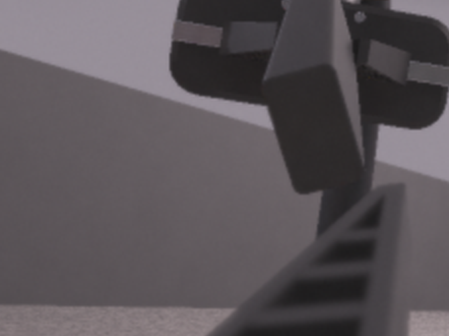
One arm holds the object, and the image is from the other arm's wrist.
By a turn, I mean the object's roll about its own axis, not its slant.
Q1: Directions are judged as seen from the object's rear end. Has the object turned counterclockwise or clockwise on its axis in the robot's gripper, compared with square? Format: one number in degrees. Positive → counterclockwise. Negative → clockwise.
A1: -25

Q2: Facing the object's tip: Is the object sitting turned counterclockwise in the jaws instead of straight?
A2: yes

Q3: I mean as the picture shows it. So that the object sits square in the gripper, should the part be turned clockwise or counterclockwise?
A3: clockwise
